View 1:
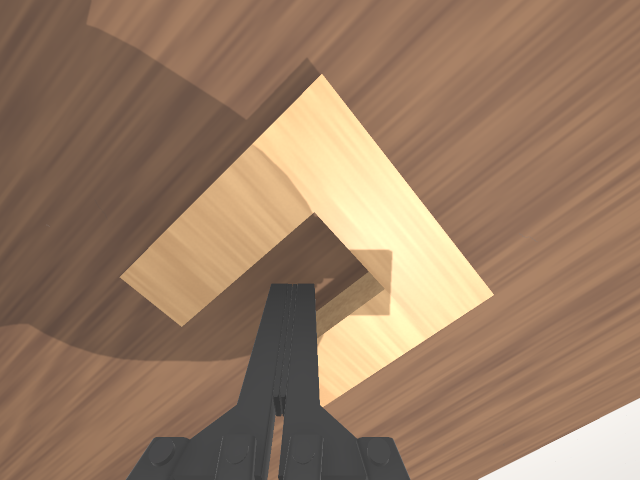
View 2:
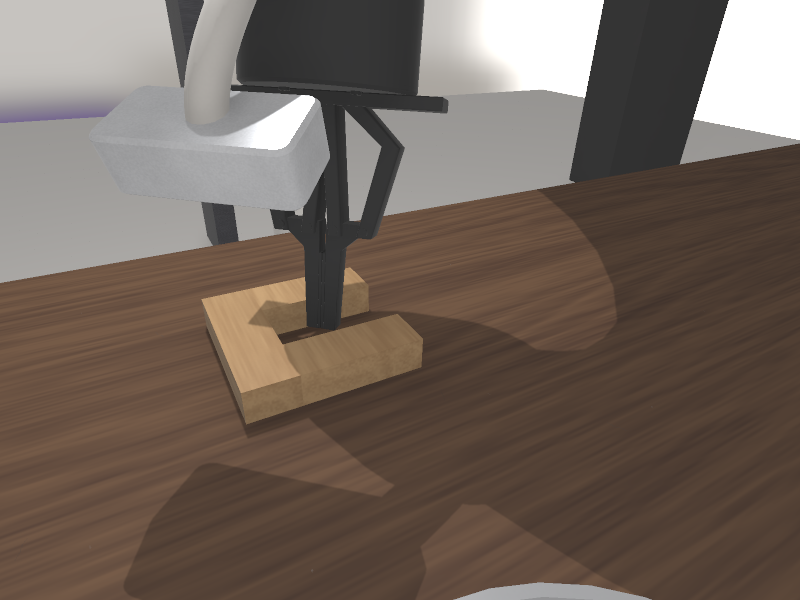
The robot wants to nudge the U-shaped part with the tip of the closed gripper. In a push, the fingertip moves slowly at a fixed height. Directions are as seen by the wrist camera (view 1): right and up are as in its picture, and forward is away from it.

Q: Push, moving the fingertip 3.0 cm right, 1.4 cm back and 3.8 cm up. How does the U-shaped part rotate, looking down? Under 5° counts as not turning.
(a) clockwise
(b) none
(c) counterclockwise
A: b
